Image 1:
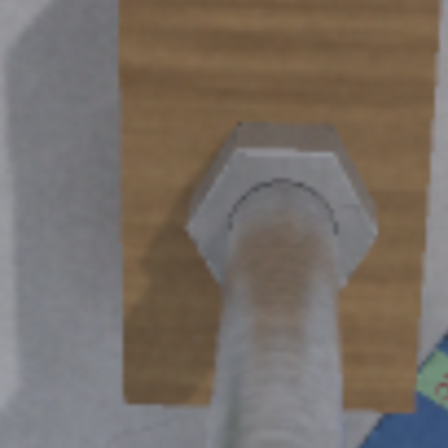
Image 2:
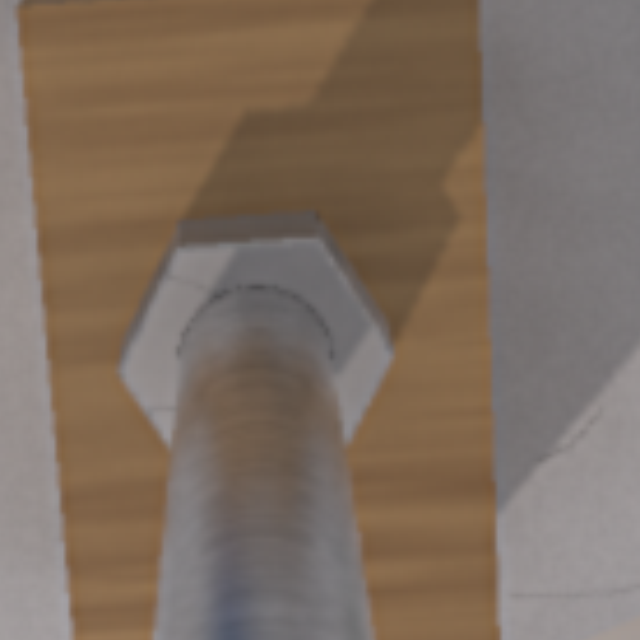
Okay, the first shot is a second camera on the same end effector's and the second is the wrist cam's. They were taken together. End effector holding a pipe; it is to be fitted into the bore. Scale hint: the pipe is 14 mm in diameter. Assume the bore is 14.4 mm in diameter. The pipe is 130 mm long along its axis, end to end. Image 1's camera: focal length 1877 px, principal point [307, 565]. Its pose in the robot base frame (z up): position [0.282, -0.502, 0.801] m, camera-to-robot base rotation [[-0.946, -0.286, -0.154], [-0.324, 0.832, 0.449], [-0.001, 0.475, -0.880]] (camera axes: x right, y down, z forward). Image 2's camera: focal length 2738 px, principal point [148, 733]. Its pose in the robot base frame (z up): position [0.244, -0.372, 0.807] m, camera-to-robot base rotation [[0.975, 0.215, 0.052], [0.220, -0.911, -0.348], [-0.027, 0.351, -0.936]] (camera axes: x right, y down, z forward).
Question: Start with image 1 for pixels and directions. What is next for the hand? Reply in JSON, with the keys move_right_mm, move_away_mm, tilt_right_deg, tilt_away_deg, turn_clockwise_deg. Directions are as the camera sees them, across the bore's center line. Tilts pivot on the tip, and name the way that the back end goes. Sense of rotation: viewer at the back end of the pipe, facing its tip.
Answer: {"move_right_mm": 0.0, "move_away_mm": -0.1, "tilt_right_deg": 0, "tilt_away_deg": 0, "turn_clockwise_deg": 0}
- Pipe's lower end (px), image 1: [282, 233]
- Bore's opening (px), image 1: [282, 232]
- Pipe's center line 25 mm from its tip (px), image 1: [280, 300]
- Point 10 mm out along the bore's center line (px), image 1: [281, 257]
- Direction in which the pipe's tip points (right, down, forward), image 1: [0.00, -0.48, 0.88]
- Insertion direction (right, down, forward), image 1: [0.00, -0.47, 0.88]
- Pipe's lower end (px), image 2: [255, 363]
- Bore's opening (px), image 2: [255, 363]
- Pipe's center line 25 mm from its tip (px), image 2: [257, 429]
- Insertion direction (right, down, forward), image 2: [0.03, -0.35, 0.94]
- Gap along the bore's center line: 0.2 mm
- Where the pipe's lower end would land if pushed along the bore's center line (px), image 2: [255, 363]
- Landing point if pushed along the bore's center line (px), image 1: [282, 233]
